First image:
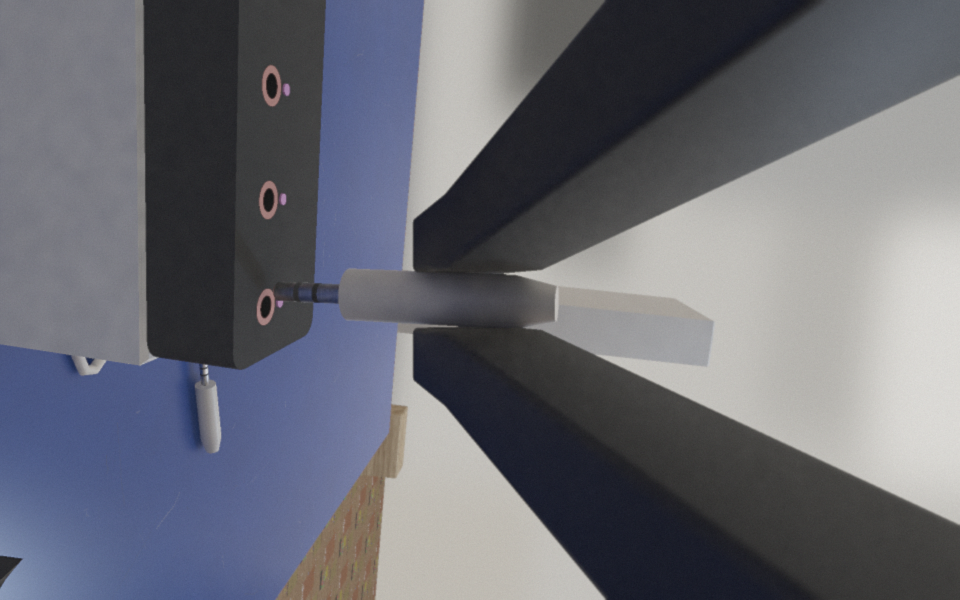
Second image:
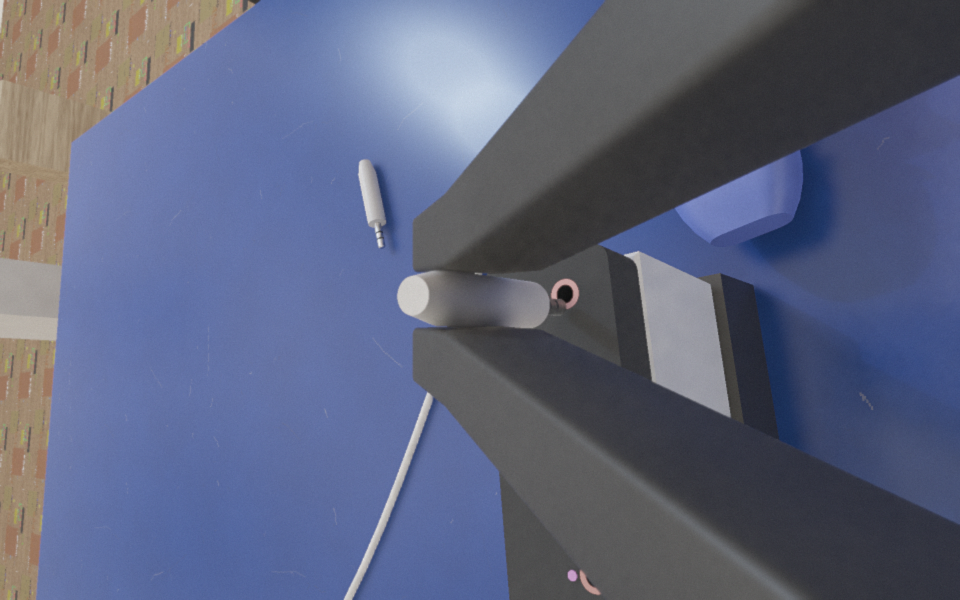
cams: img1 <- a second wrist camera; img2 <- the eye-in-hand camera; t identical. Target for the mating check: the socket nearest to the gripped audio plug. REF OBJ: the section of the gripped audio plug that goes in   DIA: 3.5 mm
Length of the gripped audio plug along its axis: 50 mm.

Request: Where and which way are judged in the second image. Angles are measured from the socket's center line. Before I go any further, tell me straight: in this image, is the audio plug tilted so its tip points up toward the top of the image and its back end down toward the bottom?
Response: Yes
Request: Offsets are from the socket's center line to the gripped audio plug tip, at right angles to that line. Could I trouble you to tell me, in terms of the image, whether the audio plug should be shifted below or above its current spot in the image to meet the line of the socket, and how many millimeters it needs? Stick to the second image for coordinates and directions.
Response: Above, 3.0 mm
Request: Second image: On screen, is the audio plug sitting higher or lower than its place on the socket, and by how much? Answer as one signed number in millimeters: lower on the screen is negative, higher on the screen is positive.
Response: -3.0 mm
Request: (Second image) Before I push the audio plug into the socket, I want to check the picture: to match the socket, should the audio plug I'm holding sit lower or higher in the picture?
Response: higher
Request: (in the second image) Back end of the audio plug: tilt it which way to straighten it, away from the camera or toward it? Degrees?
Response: Away from the camera, 4.3°
